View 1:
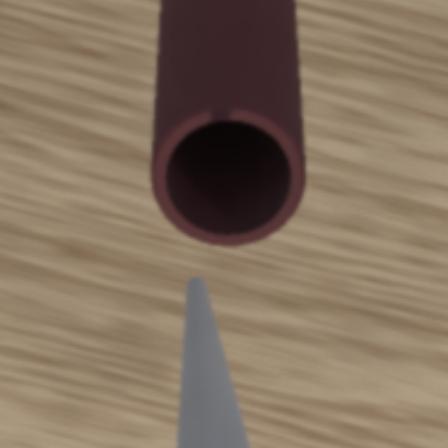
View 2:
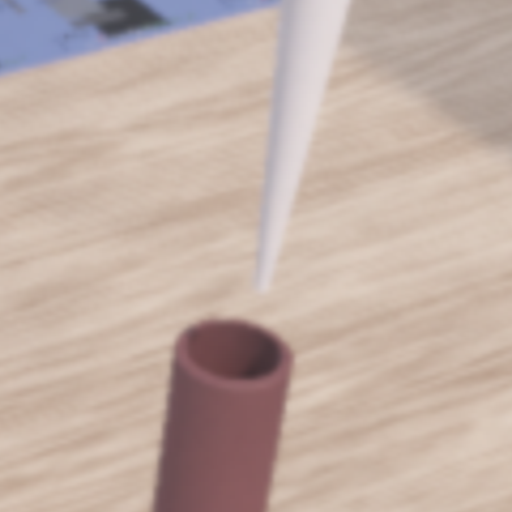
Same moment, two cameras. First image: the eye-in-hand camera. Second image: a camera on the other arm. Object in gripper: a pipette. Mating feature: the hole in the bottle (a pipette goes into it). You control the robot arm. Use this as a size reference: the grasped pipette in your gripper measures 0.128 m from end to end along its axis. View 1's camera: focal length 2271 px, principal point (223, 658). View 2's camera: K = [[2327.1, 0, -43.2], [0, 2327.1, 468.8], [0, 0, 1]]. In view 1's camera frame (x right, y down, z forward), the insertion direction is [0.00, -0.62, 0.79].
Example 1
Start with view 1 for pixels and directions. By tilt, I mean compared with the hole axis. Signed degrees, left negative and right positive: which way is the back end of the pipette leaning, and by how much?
+3.4°

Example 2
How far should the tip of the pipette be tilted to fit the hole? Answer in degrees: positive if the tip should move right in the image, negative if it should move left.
+3.4°

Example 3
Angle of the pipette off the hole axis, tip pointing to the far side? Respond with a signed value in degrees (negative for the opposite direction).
0.8

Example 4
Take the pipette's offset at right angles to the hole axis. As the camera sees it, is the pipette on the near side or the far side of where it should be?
the far side

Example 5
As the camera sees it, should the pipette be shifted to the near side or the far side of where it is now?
the near side

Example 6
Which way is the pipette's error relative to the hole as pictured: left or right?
Left

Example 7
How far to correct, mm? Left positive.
-3 mm
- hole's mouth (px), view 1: (228, 178)
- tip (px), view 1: (196, 285)
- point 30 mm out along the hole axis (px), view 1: (229, 329)
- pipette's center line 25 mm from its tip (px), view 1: (210, 419)
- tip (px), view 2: (260, 288)
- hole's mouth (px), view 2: (234, 351)
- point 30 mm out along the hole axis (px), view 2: (265, 153)
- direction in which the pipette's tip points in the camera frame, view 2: [-0.08, 0.80, 0.59]
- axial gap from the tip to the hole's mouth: 14 mm
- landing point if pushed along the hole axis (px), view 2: (246, 376)
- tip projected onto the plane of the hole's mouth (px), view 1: (197, 219)

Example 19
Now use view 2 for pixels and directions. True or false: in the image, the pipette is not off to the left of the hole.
True

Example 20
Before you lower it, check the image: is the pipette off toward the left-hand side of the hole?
No

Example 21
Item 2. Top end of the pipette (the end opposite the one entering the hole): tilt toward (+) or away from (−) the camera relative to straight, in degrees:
-3.3°

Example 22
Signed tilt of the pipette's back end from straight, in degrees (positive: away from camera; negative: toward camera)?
+3.3°
